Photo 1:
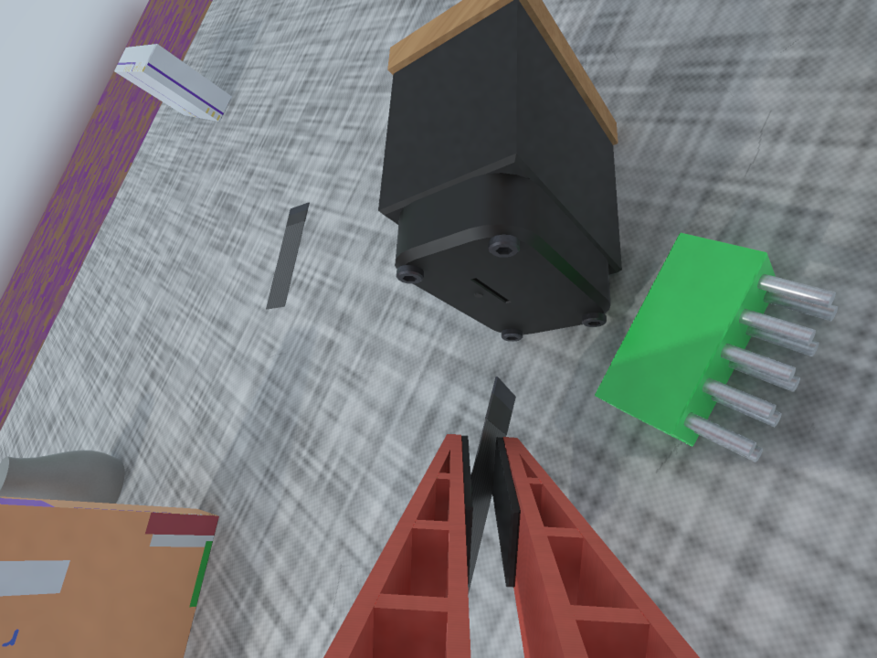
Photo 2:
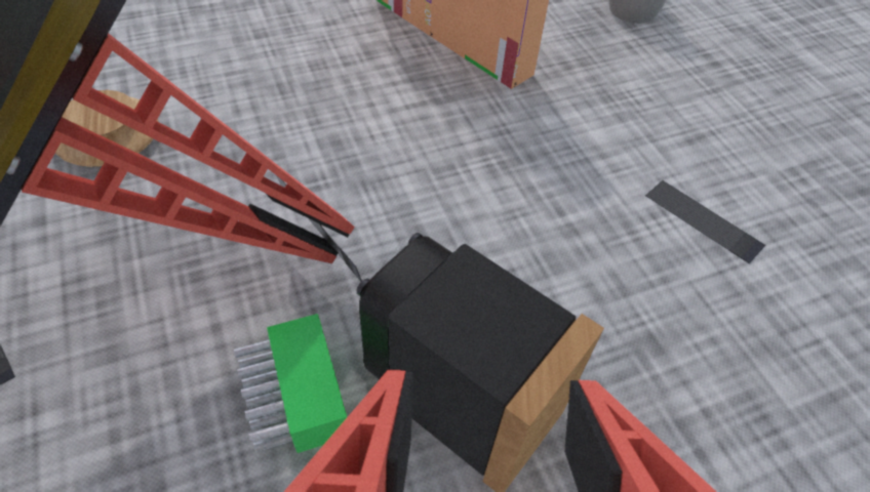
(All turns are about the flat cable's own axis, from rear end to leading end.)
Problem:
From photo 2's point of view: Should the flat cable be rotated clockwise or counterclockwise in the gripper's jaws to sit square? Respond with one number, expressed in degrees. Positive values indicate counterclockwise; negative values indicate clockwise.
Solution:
+24

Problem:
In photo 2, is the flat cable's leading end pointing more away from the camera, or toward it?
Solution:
toward
